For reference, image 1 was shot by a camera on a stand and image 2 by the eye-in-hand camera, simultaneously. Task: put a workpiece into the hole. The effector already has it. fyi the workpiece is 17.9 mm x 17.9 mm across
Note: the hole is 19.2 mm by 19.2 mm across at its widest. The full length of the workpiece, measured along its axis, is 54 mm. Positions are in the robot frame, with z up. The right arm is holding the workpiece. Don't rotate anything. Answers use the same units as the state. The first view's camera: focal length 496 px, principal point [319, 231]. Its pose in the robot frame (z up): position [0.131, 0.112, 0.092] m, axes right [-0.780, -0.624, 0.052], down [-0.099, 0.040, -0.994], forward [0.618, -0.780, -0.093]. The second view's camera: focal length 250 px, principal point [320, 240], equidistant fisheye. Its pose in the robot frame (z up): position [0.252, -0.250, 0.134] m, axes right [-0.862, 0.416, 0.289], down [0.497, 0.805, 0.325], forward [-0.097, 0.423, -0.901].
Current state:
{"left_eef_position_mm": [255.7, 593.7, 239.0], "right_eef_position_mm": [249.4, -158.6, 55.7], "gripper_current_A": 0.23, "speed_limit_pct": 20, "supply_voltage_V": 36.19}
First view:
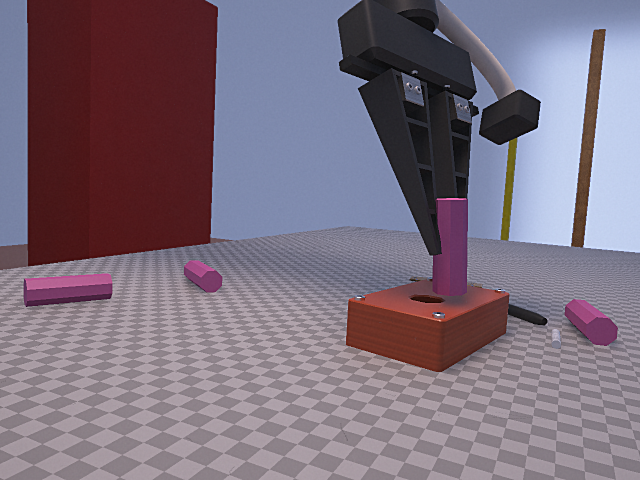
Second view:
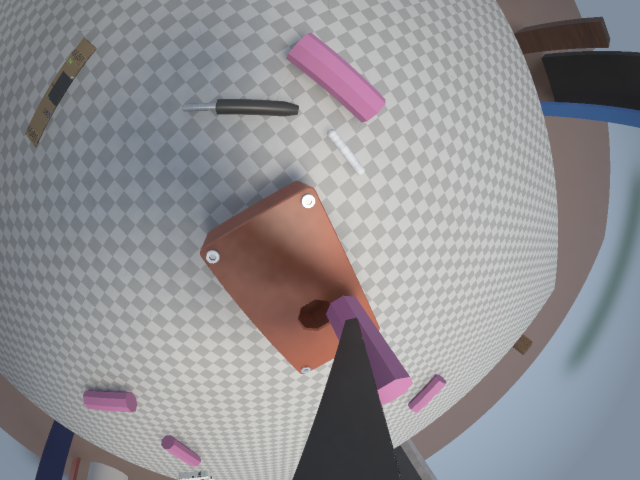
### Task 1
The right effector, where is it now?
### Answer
[249.4, -158.6, 55.7]

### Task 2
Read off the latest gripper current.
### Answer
0.23 A
